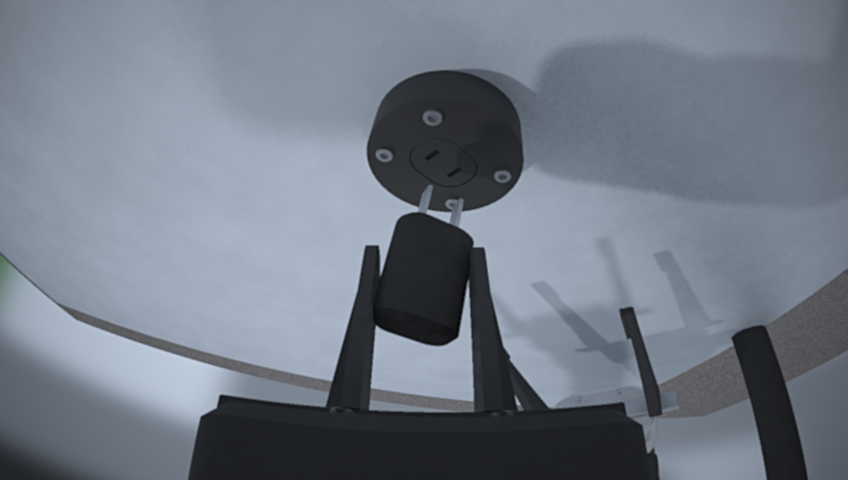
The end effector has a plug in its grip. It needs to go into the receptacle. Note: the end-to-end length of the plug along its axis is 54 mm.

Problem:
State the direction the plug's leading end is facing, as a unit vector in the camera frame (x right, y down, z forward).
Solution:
[0.19, -0.82, 0.54]
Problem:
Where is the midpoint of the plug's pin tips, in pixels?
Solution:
(443, 195)
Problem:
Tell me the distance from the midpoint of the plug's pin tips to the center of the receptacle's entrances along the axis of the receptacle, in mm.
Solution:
18.2
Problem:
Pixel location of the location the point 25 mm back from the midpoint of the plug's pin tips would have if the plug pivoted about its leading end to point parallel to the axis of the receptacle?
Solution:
(437, 252)
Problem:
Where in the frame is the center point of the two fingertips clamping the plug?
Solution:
(424, 252)
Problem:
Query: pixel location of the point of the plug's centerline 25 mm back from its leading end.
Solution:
(430, 252)
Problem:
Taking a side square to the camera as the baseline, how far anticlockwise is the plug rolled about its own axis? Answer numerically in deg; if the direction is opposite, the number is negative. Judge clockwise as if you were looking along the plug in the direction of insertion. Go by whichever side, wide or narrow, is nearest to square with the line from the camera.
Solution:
-18
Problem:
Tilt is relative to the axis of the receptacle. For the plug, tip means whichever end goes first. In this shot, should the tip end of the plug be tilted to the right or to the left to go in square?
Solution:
It should be tilted to the left.
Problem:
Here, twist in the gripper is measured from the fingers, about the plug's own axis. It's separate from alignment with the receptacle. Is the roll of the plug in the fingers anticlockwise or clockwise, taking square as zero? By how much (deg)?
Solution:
23 degrees clockwise
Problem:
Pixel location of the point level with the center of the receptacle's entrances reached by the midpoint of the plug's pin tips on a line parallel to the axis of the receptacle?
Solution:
(446, 162)
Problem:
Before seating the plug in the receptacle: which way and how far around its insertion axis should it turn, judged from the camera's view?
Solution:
clockwise 19°
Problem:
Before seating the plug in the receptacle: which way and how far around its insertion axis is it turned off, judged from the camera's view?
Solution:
counterclockwise 19°
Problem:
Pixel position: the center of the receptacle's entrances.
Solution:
(443, 164)
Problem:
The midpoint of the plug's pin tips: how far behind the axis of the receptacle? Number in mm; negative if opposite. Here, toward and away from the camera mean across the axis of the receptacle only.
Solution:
-1.4
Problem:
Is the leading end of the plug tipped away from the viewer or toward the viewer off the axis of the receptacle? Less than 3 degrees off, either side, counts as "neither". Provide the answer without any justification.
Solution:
neither
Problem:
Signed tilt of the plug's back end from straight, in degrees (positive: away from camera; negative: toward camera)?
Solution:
+2°
